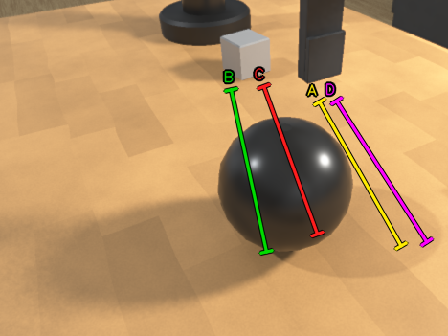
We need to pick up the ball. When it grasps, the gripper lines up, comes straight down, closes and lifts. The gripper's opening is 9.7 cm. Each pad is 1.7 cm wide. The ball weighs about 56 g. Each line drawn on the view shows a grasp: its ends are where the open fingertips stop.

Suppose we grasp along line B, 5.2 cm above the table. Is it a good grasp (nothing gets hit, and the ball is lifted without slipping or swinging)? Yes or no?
No
